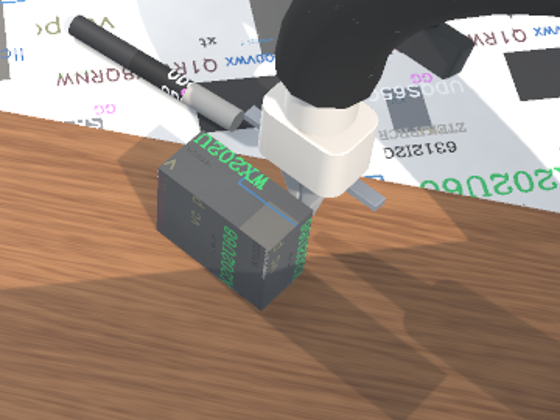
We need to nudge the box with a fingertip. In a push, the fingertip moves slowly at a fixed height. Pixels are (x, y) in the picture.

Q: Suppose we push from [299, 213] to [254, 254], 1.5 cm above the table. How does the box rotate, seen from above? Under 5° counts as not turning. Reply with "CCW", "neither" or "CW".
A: CW
